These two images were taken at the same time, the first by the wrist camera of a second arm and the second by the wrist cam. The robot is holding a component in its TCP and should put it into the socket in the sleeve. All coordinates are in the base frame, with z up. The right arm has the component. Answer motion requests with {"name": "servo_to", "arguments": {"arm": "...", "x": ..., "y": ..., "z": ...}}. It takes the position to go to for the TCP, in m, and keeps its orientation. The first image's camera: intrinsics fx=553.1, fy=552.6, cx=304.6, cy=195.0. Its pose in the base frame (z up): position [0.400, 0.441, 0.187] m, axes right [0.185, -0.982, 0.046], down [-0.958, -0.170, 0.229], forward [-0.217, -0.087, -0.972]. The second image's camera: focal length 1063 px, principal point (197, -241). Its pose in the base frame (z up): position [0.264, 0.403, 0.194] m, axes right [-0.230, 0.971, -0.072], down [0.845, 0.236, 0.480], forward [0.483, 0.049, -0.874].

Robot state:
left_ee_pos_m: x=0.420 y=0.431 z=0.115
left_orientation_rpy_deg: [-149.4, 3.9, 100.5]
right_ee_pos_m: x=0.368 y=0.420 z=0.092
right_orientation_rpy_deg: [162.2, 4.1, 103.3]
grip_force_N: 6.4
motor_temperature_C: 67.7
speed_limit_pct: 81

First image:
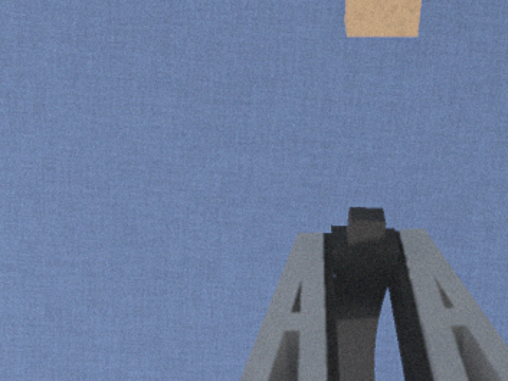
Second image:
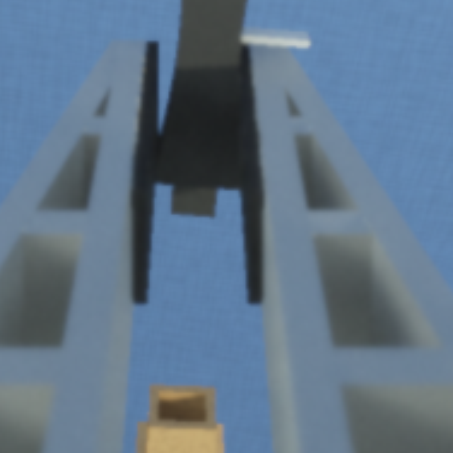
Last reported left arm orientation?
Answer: [-149.4, 3.9, 100.5]

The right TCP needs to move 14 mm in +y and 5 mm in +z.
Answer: {"name": "servo_to", "arguments": {"arm": "right", "x": 0.368, "y": 0.434, "z": 0.097}}

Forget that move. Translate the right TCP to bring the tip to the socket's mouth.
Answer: {"name": "servo_to", "arguments": {"arm": "right", "x": 0.395, "y": 0.426, "z": 0.101}}
